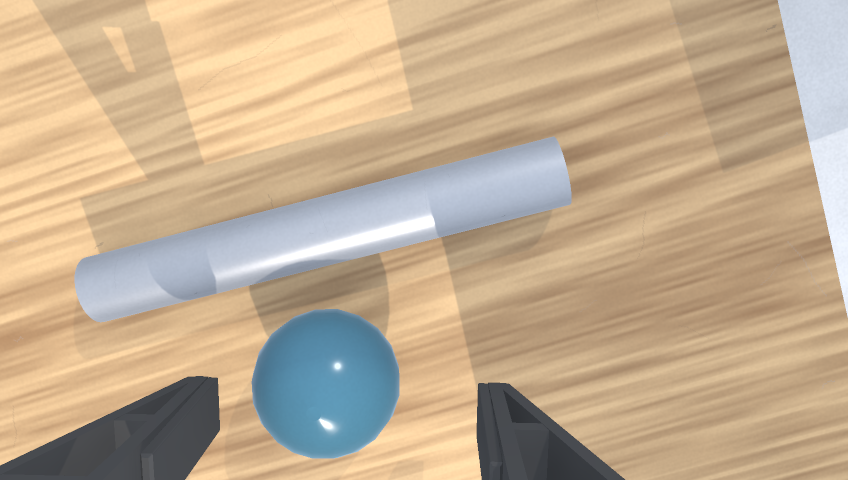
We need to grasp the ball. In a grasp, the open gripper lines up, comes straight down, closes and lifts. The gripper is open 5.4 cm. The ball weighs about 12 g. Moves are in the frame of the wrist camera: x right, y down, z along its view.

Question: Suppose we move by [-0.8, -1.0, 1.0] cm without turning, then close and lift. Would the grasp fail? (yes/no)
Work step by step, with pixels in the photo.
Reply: Open fingertips: [197, 346] and [437, 351]
Their height above the table: 1.9 cm
Way in: clear.
The fingers overlap it by 1.4 cm from their tips.
Width at the pads: 3.1 cm
Once gripped, the pads press on it about 20° from head-on.
Weight: about 12 g
Center of mass: [327, 382], 0.9 cm horizontally from the middle of where it's gripped
The pads can hold that.
Answer: no

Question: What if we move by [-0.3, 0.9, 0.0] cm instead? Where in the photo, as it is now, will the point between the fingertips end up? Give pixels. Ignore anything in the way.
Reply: [334, 447]
